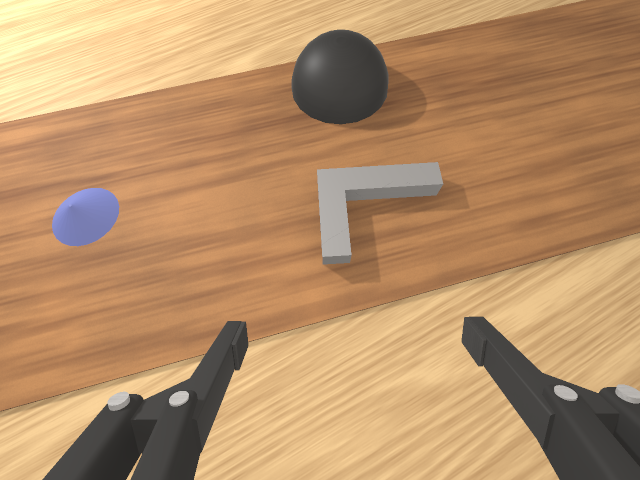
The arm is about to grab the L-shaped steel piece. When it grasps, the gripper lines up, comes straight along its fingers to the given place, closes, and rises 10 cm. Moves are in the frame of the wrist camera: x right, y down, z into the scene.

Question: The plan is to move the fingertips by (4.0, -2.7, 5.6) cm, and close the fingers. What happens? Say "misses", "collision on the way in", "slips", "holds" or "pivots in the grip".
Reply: collision on the way in
